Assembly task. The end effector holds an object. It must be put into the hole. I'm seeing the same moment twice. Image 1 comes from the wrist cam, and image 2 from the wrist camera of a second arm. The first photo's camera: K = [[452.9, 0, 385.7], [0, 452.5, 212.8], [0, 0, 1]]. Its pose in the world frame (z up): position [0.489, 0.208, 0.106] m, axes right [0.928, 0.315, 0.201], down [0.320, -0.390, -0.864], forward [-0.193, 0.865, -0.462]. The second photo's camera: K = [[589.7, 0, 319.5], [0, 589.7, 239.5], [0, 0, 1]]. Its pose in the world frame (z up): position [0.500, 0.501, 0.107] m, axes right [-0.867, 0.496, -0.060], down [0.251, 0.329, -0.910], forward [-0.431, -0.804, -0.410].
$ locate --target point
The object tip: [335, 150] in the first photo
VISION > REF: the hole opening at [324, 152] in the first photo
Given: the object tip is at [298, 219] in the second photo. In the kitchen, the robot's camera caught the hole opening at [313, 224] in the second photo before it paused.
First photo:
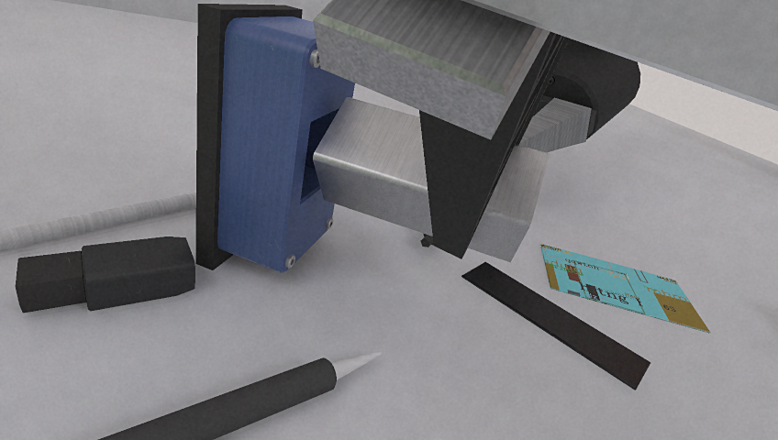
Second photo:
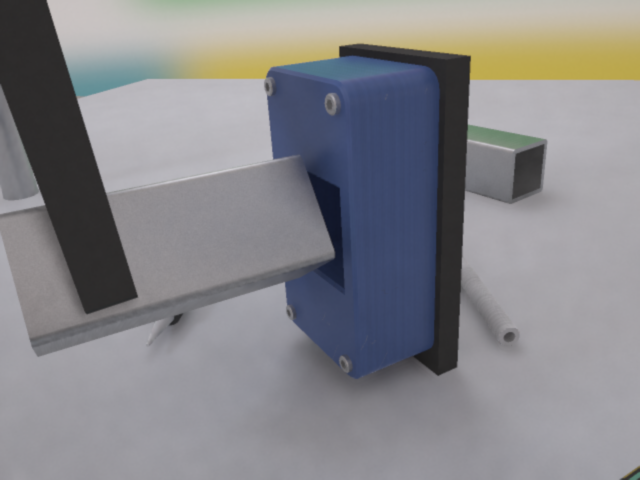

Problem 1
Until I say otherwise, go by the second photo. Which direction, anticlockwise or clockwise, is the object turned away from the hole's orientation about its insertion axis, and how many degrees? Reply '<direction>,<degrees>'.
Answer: anticlockwise,35
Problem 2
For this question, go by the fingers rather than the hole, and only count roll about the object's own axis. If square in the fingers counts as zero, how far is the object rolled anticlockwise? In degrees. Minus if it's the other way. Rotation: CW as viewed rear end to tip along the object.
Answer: -1
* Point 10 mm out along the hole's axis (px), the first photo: [348, 160]
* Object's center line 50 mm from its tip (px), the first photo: [463, 189]
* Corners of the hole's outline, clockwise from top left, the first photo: [311, 123], [346, 107], [335, 175], [301, 201]
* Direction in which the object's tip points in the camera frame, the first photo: [-0.93, -0.31, 0.20]
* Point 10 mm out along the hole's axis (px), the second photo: [282, 233]
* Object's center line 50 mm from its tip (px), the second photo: [121, 264]
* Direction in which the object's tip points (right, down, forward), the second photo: [0.87, -0.24, 0.44]
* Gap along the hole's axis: 4.5 mm
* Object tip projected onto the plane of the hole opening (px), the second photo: [312, 216]
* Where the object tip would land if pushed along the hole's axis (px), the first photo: [325, 146]
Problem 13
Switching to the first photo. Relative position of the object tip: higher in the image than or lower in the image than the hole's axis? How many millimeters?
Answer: Higher, 2.2 mm
